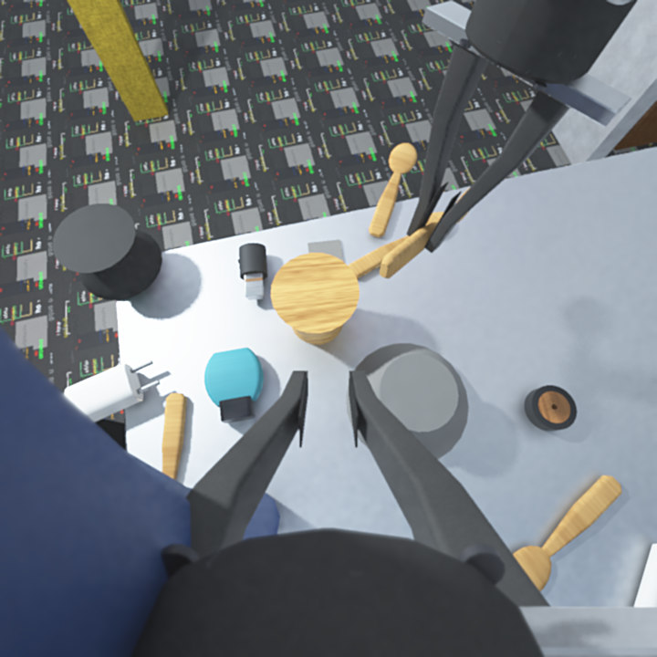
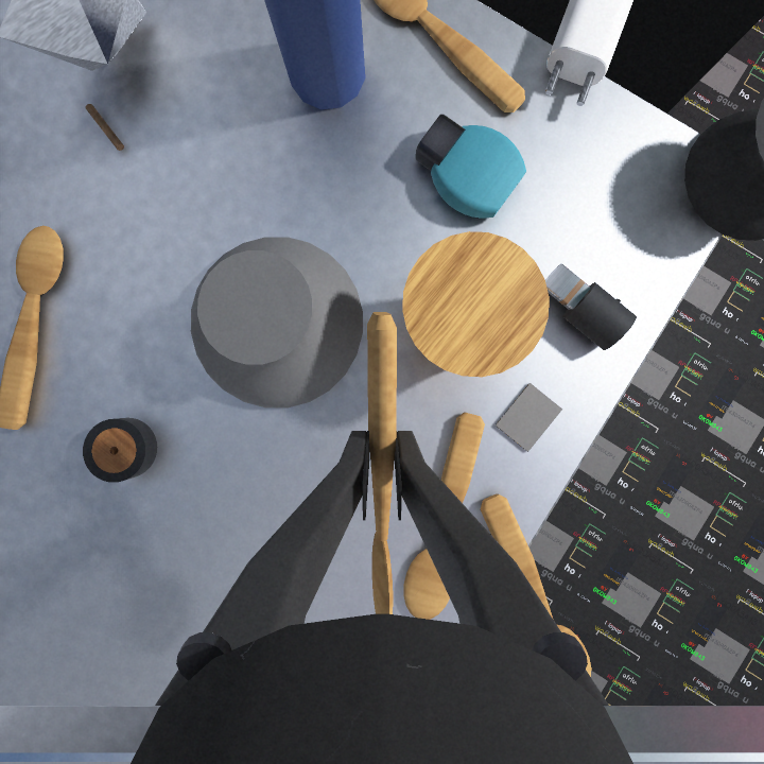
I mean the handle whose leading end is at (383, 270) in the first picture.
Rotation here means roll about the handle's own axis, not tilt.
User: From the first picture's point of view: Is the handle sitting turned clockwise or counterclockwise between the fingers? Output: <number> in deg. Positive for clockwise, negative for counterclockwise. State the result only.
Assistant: -11
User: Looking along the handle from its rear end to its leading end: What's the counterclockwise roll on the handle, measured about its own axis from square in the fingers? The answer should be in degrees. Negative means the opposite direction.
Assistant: -11
